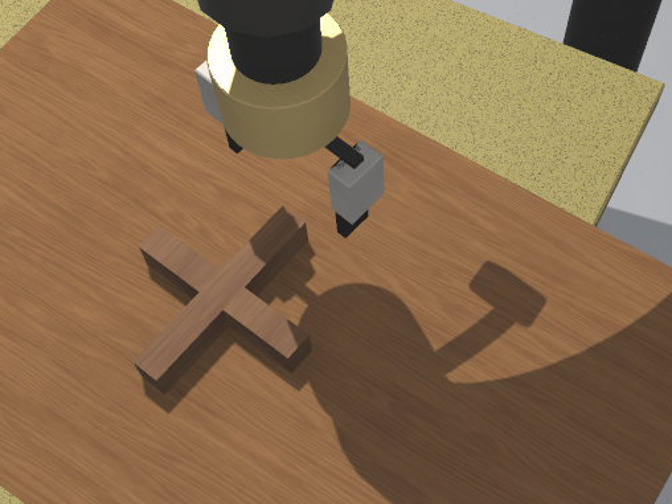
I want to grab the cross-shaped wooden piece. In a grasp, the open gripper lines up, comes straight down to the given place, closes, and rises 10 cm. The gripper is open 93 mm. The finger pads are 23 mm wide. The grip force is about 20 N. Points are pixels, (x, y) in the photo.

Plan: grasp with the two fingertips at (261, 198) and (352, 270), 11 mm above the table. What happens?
It's held firmly, and lifts cleanly.
